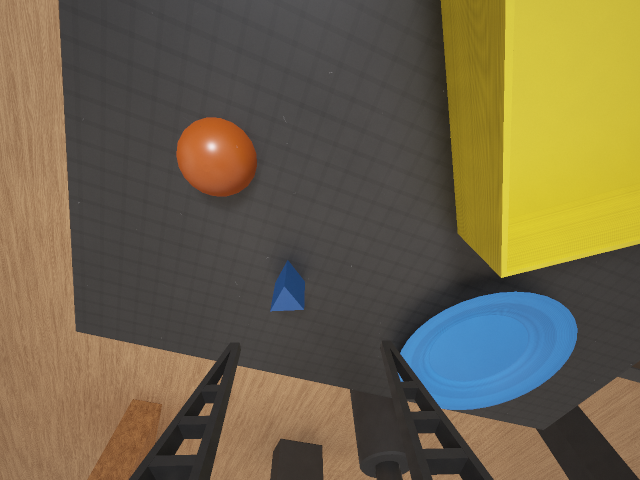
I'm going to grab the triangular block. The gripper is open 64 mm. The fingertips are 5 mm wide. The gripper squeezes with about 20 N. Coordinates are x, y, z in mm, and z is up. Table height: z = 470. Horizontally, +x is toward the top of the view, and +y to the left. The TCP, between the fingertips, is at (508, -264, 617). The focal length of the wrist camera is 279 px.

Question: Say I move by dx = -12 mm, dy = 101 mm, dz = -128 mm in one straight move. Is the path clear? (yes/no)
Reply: yes

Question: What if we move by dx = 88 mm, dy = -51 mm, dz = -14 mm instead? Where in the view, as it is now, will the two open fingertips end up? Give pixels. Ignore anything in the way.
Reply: (362, 133) and (542, 136)

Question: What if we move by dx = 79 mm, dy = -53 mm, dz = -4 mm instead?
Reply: (370, 168) and (558, 169)

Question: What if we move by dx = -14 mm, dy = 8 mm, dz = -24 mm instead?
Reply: (238, 329) and (354, 327)

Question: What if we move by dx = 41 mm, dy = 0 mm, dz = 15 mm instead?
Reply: (213, 298) and (402, 297)

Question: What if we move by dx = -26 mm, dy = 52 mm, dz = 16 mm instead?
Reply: (122, 418) and (267, 415)

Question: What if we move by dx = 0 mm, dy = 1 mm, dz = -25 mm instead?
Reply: (248, 307) and (368, 306)

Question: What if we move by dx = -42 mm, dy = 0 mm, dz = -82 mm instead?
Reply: (270, 297) and (352, 296)

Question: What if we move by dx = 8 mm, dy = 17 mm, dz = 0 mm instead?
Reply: (199, 334) and (345, 333)
